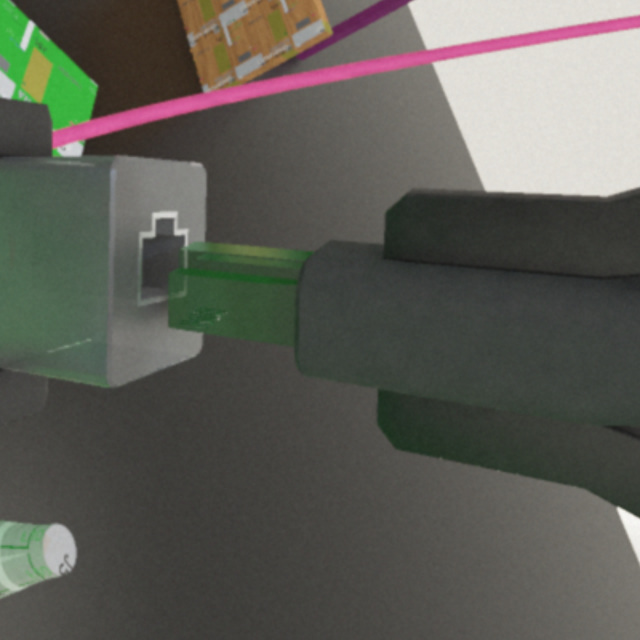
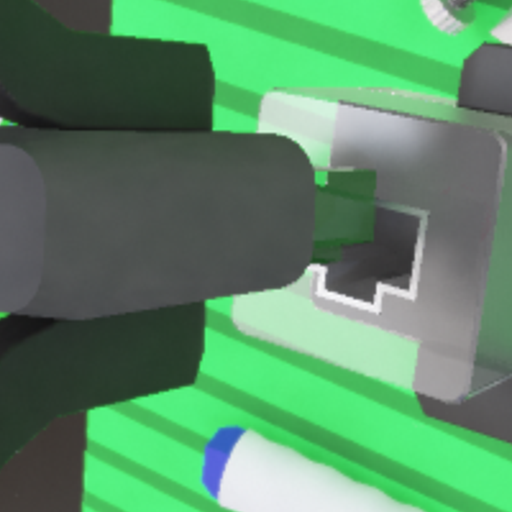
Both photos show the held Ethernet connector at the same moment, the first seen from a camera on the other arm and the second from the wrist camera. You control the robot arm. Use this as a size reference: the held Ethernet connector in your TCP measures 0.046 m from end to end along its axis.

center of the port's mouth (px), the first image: (163,265)
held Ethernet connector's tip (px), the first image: (185,288)
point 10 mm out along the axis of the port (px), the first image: (246,271)
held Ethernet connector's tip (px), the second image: (322,200)
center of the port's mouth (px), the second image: (357,238)
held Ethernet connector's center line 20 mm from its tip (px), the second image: (197,208)
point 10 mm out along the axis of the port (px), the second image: (303,249)
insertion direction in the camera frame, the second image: [0.62, 0.00, 0.79]
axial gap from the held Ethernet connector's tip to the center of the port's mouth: 1 mm
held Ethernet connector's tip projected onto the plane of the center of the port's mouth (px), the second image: (329,199)
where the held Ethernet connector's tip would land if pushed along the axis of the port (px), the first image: (175,287)
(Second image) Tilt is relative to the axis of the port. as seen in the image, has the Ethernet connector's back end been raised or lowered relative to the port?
it's been raised.
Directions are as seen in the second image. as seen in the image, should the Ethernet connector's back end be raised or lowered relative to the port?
it should be lowered.
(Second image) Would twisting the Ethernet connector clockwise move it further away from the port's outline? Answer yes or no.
No
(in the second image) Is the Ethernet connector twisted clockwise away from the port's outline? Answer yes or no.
No
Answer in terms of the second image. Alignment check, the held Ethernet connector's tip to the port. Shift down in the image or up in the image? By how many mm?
4 mm down
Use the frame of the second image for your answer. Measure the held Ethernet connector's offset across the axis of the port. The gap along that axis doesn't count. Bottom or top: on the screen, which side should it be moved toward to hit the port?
bottom
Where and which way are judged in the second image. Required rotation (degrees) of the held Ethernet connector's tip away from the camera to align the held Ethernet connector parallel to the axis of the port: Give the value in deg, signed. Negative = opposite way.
1.3
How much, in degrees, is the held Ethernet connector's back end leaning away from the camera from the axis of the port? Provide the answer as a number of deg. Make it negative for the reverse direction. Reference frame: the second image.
1.3
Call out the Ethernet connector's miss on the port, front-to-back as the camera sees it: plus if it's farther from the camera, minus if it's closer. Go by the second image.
+2 mm
